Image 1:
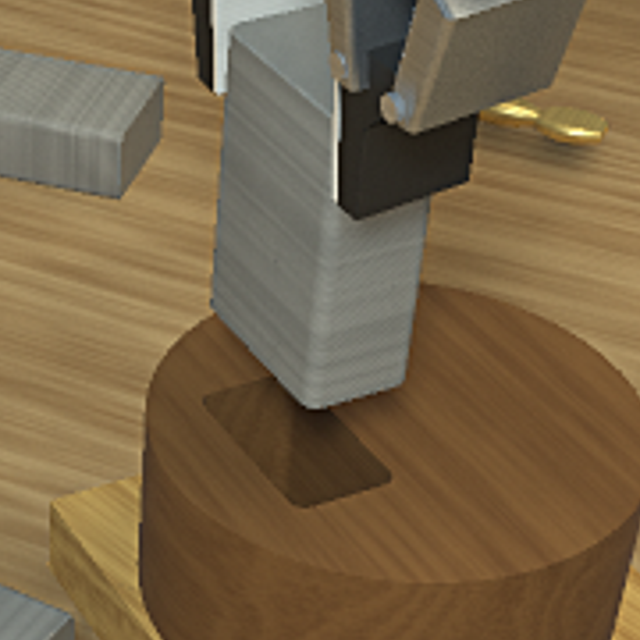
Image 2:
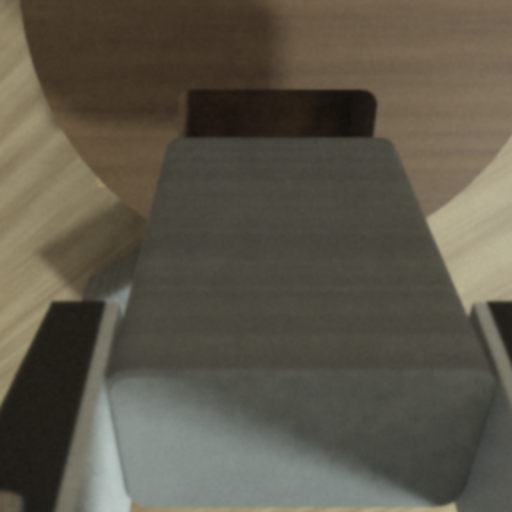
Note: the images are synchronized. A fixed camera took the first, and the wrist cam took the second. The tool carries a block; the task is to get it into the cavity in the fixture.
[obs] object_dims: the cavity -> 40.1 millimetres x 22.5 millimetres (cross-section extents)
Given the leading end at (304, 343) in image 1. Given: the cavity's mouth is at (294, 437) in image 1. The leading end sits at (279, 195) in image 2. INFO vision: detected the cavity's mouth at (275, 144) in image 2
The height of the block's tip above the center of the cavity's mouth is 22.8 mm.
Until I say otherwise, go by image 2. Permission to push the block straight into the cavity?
Yes. It's lined up and straight, so push it straight in.
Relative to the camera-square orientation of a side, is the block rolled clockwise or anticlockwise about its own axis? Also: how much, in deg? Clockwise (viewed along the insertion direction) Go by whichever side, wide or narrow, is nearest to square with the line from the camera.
clockwise, 5°
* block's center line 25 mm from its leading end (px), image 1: (316, 230)
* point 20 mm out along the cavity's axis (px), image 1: (303, 355)
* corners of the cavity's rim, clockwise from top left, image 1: (195, 397), (292, 369), (398, 480), (296, 511)
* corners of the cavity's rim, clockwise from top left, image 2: (174, 89), (379, 89), (366, 194), (182, 194)
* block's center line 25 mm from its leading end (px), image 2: (285, 271)
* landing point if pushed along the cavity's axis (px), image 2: (275, 144)
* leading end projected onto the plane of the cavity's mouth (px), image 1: (294, 437)
